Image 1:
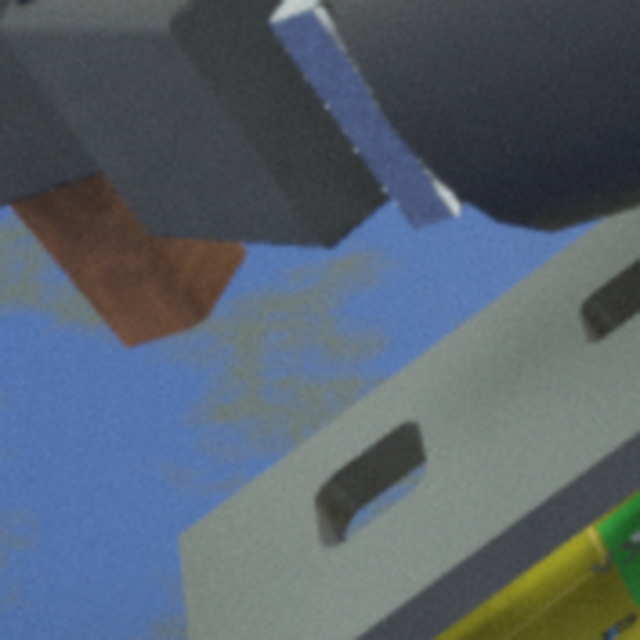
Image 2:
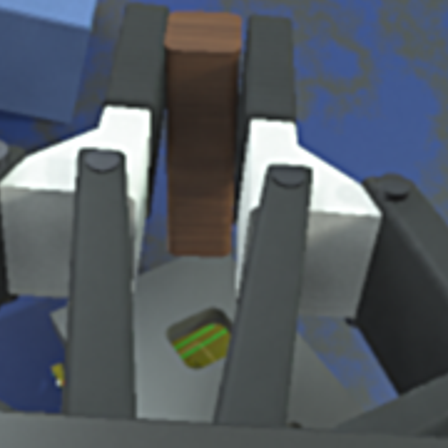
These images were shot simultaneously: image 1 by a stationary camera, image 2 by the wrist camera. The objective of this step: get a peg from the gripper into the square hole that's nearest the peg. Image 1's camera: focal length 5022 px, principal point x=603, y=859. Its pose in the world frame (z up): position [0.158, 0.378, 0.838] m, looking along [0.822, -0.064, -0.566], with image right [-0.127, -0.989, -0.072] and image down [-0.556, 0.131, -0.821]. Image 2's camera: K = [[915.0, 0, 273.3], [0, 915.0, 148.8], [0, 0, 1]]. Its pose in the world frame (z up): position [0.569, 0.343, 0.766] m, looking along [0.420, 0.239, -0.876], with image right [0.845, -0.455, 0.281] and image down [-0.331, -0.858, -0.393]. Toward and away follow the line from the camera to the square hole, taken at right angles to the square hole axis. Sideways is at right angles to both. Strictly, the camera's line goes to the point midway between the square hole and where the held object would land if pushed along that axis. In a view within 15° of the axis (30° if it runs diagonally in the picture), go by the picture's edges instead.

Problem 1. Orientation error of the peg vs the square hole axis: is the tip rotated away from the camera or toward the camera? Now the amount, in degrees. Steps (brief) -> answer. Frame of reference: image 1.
If it were straight, the peg would be seen about 67° from end-on
It's seen about 69° from end-on
Its tail end leans 69 - 67 = 2° away from the camera, so its tip points toward the camera
Answer: toward, 2°
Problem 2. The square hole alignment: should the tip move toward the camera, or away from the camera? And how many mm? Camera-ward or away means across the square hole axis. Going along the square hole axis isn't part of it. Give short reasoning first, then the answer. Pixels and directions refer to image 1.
Image 1: tip at x=185, y=298, square hole at x=370, y=484
Image 2: tip at x=200, y=234, square hole at x=205, y=337
Let g be the gap along the axis, d the offset away from image 1's camera, and s the offset to the right in image 1
s ≈ -0.6 mm
In image 1 it looks 27.4 mm out along the axis: 0.9 g + 0.43 d = 27.4
In image 2 it looks 0.8 mm across the axis (right is positive): 0.75 d + 0.66 s = 0.8
Solving: g = 29.7 mm, d = 1.6 mm
Answer: toward, 1.6 mm
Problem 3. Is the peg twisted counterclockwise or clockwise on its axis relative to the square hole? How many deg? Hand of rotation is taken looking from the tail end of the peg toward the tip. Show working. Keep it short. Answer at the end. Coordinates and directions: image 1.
Across its tip, its midline runs from x=160, y=338 to x=210, y=259
Matched to the square hole, that would run from x=187, y=325 to x=184, y=272
So it's rolled about 32° clockwise
Answer: clockwise, 32°
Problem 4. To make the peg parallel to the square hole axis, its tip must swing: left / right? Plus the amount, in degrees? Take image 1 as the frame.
right, 4°
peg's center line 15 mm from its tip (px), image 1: x=99, y=192
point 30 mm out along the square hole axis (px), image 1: x=191, y=296
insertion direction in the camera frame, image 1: [0.60, 0.62, 0.51]
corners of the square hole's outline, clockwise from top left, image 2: x=160, y=329, x=217, y=303, x=250, y=344, x=191, y=373
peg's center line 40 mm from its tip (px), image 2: x=203, y=72
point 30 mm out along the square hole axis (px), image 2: x=196, y=238
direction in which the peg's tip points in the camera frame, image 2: [-0.06, 0.78, 0.63]
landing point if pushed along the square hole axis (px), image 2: x=208, y=331
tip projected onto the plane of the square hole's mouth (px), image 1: x=361, y=483
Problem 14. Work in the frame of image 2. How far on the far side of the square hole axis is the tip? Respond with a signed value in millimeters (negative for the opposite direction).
1.5
